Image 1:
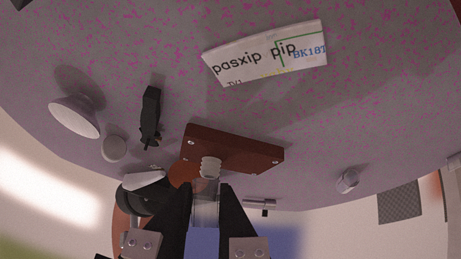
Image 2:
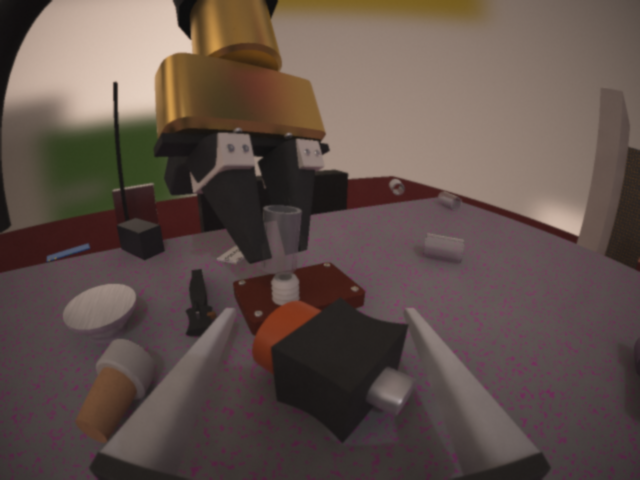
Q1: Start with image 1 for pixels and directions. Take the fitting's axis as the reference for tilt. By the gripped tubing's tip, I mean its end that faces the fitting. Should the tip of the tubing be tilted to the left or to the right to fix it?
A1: The tip should be tilted to the right.
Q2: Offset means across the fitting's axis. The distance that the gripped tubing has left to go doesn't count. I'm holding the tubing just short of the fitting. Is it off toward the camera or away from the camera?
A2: It's off toward the camera.
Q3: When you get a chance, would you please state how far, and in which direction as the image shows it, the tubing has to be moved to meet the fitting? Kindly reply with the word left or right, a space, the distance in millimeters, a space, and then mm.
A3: right 1.2 mm
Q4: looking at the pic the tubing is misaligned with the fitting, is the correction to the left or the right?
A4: to the right
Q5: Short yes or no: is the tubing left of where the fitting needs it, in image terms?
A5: Yes
